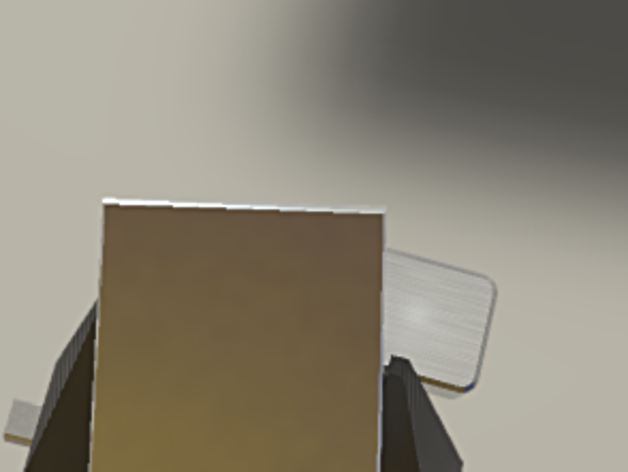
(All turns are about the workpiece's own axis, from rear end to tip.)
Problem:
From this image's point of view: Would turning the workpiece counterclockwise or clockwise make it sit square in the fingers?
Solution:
Clockwise

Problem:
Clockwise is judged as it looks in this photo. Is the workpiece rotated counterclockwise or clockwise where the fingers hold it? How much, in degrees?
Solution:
Counterclockwise, 10.8 degrees

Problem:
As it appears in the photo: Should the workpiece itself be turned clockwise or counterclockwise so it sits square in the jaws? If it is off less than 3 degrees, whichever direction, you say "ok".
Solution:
Clockwise
